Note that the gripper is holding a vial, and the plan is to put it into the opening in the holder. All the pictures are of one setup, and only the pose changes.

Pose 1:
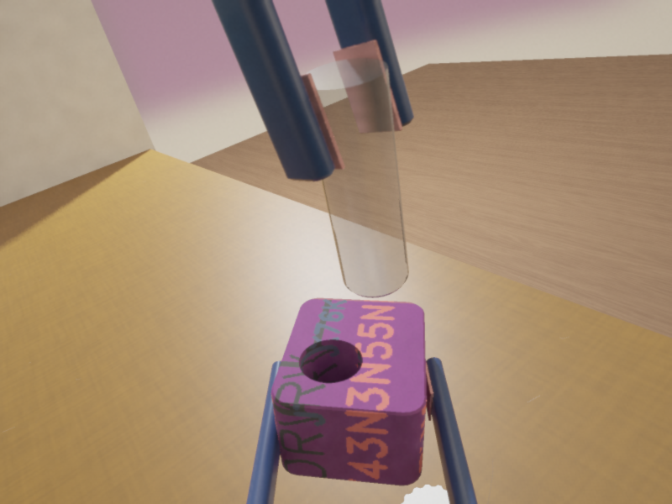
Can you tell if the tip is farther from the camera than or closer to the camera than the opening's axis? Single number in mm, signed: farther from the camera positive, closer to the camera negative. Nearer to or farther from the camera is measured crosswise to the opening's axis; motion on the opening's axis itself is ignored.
-10.1
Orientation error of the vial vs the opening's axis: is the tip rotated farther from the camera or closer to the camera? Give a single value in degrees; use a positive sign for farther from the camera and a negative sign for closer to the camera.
+8
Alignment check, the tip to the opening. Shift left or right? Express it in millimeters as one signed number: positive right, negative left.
-10.6
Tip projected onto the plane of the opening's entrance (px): (376, 388)
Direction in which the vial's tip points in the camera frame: [0.17, 0.78, 0.60]

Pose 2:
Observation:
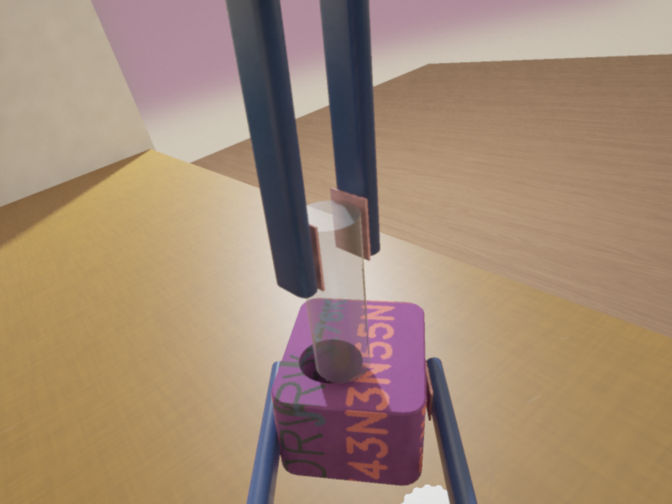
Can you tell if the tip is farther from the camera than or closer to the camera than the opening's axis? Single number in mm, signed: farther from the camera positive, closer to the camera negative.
-3.3
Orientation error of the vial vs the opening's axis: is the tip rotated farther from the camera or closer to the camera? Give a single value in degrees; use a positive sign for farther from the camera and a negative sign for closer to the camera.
+2
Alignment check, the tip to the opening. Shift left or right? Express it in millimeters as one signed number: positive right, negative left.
-3.0
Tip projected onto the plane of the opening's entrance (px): (343, 368)
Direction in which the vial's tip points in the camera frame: [0.09, 0.85, 0.52]

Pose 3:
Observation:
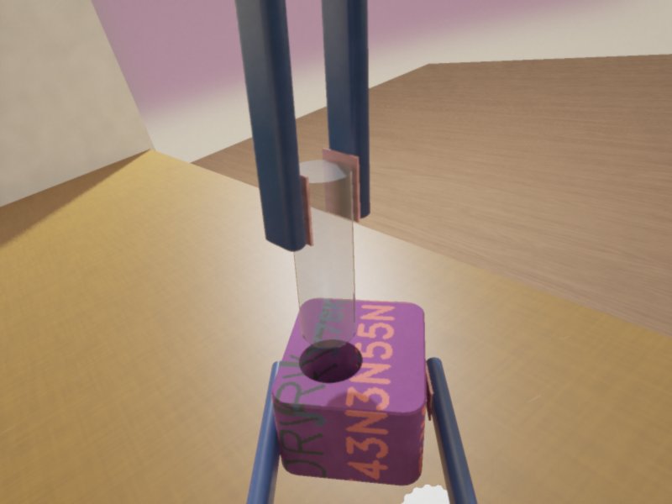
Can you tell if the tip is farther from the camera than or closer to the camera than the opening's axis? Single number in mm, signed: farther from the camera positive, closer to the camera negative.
0.0
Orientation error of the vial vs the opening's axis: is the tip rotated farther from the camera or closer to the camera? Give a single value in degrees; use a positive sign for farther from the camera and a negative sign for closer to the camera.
0
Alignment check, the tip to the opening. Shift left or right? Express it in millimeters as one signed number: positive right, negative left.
0.0
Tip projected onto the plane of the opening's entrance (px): (330, 360)
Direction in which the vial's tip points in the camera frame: [0.04, 0.87, 0.49]

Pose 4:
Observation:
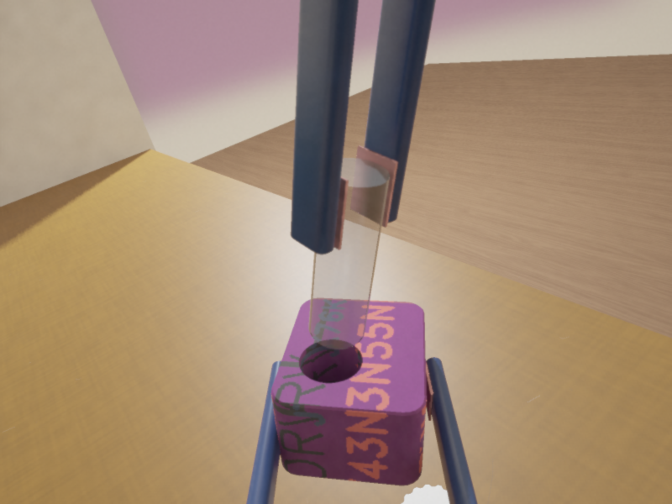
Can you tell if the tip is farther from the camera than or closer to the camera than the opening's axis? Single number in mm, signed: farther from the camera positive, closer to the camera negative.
-1.8
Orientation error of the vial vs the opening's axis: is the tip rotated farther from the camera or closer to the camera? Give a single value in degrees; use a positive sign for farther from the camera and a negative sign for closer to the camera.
+5
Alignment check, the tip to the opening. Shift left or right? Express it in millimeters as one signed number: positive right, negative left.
-1.8
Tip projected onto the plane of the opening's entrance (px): (338, 364)
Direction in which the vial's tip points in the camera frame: [-0.09, 0.83, 0.55]

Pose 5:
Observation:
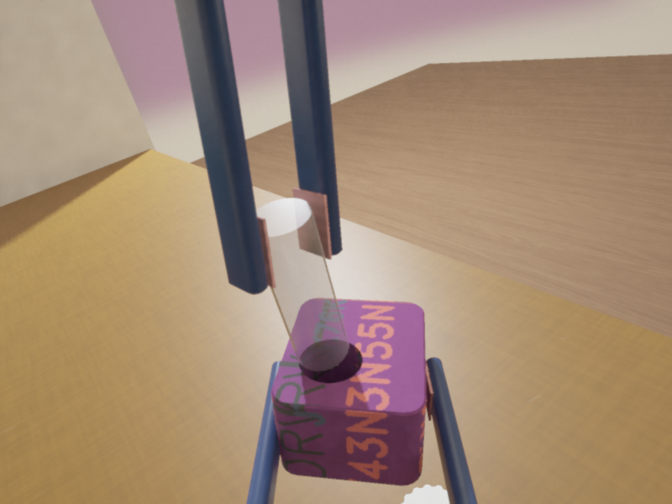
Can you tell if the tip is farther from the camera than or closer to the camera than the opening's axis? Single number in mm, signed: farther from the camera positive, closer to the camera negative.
+0.7
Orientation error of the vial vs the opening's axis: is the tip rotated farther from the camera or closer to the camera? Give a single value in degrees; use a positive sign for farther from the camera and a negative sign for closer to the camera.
+8
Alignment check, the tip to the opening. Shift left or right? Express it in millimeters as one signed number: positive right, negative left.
+1.7
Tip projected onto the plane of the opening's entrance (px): (324, 358)
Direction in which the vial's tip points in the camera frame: [0.20, 0.78, 0.60]

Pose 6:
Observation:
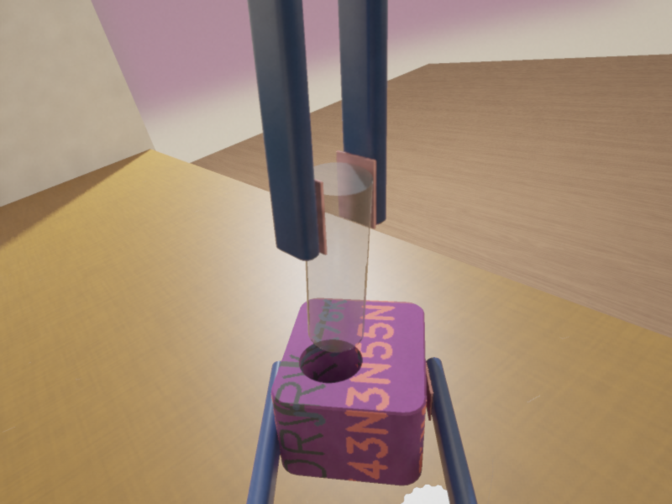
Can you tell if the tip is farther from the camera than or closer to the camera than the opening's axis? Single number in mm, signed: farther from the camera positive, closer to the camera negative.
-2.0
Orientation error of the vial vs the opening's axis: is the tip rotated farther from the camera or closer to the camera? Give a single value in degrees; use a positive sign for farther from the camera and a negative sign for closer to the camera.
+7
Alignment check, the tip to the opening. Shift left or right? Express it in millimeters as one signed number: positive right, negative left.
-1.7
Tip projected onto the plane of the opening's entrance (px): (337, 365)
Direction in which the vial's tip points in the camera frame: [-0.01, 0.81, 0.59]

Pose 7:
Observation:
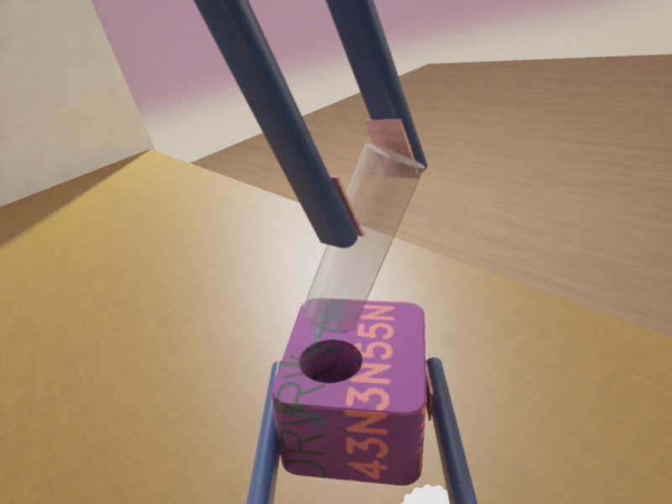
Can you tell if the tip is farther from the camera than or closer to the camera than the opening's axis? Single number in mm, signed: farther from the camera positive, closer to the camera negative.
+0.1
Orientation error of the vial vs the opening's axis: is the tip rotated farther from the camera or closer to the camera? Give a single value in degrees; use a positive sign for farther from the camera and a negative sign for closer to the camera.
-7
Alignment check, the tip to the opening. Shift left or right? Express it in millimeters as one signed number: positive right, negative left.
-0.1
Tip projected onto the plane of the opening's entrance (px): (331, 359)
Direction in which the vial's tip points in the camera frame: [-0.35, 0.88, 0.34]
